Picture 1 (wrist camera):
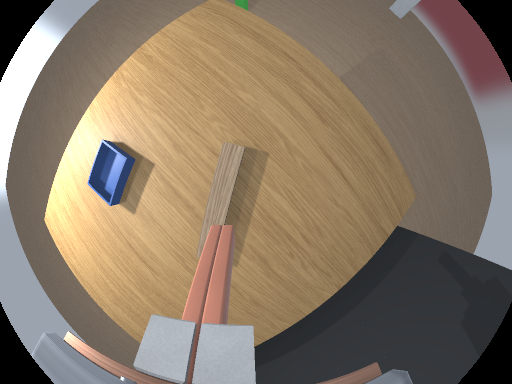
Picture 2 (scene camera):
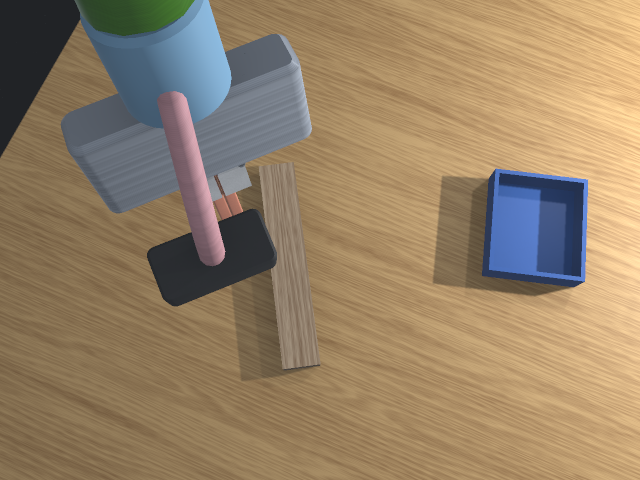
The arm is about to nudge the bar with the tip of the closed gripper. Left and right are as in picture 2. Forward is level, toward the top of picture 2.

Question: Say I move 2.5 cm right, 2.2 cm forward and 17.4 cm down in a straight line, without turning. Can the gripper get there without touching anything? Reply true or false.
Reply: false
